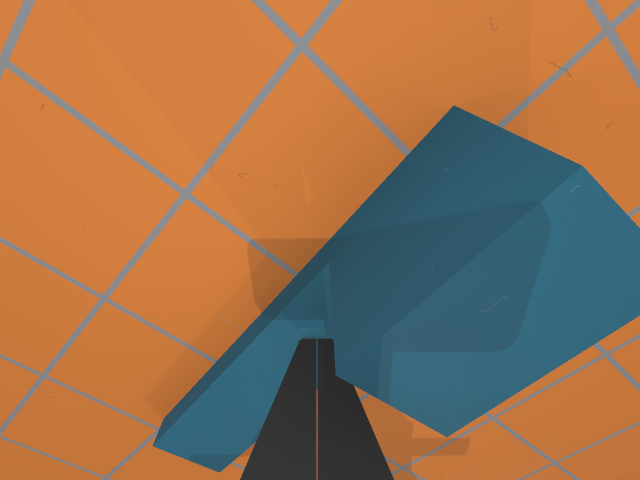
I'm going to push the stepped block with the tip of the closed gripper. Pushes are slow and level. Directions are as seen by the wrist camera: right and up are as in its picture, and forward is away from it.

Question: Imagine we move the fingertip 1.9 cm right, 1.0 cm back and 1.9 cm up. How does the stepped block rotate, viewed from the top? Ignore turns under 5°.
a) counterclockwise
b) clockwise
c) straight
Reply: c

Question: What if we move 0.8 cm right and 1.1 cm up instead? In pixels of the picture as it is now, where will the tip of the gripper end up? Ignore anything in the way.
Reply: (342, 309)
